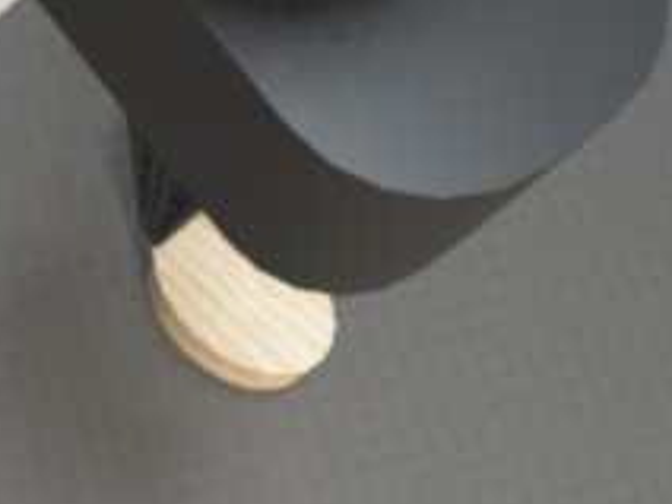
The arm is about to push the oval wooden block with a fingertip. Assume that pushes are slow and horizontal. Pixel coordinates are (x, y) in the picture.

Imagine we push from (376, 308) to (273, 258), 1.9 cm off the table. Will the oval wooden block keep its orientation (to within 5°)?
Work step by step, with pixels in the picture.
In the picture, it goes mostly left.
The center of mass is at (236, 298).
The push's line passes above the center of mass.
Pushing left, above the center of mass, turns it counterclockwise.
Answer: No.
